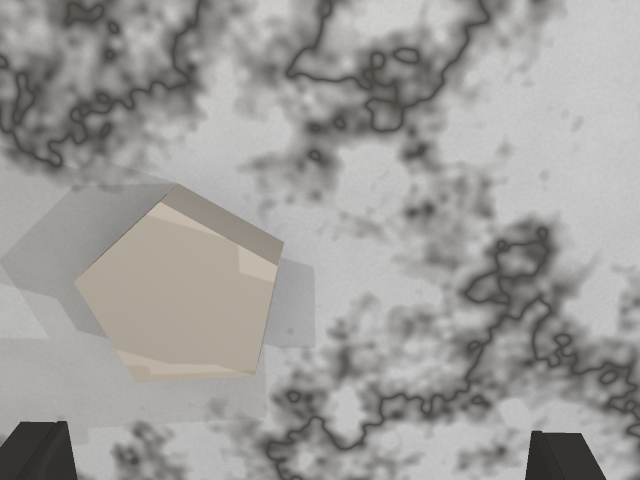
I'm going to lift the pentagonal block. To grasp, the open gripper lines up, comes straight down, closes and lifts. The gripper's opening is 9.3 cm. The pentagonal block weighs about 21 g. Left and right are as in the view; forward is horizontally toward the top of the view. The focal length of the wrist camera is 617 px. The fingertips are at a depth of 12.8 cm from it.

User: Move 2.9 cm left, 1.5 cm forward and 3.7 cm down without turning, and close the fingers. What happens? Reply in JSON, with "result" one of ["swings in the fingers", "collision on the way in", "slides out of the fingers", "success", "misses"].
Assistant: {"result": "success"}

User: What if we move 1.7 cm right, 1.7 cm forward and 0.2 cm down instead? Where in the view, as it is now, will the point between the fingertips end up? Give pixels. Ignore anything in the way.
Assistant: [382, 396]

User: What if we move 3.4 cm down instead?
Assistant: [308, 379]

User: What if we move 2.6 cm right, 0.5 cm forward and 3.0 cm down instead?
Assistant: [410, 372]

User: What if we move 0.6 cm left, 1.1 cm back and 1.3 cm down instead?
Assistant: [278, 467]
